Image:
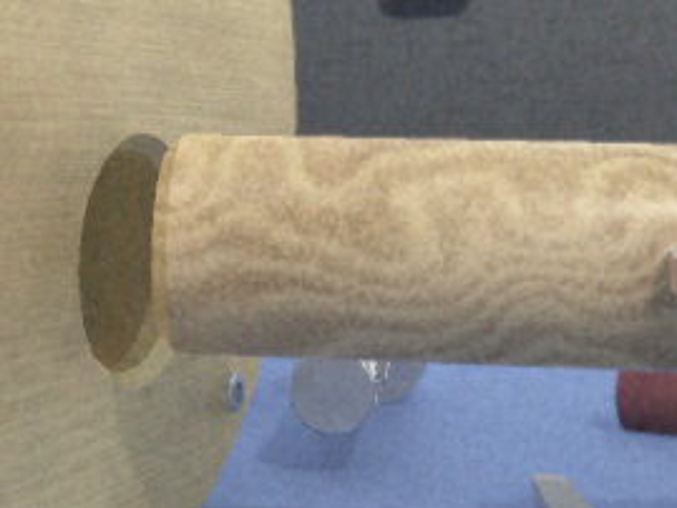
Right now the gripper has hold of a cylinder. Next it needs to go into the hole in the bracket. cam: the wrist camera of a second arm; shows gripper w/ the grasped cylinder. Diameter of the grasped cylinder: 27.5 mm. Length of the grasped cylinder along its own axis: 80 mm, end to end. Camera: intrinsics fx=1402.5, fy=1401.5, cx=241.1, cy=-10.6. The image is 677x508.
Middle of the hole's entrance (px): (141, 259)
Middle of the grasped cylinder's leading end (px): (167, 242)
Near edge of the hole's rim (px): (87, 258)
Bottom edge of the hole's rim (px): (136, 373)
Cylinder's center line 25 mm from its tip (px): (364, 248)
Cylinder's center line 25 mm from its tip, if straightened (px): (353, 248)
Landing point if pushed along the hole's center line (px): (124, 241)

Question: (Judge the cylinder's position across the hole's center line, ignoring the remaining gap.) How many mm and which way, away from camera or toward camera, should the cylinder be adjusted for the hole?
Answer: 5.1 mm away from the camera.

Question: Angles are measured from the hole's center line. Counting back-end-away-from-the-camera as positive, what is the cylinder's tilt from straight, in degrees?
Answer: 18 degrees
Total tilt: 18°
